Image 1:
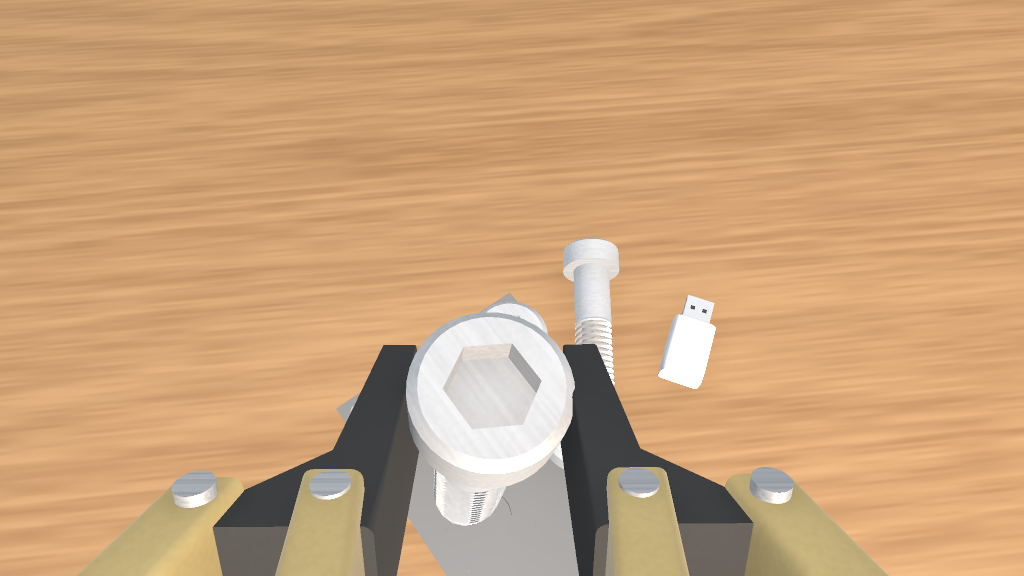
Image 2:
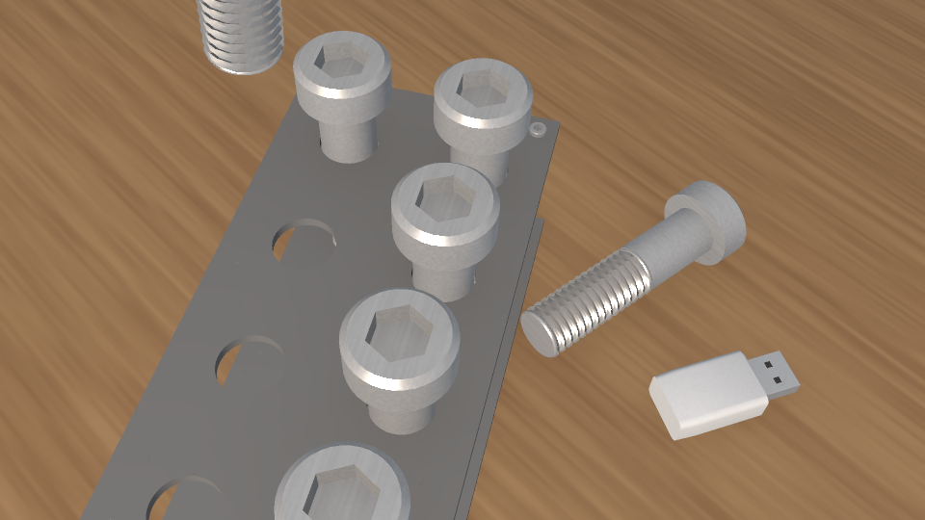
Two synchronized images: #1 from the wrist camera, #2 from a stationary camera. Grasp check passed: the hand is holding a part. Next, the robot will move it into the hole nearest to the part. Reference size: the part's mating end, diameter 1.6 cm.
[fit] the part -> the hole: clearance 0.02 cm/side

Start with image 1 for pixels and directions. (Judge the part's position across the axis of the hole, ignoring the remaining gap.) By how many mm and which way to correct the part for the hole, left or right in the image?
3.4 mm right
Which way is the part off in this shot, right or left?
It's off to the left.
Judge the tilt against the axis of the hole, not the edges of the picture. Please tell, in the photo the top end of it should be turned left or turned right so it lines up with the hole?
left
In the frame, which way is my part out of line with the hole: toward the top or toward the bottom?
bottom
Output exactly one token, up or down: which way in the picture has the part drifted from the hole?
down
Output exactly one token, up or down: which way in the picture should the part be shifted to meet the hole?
up
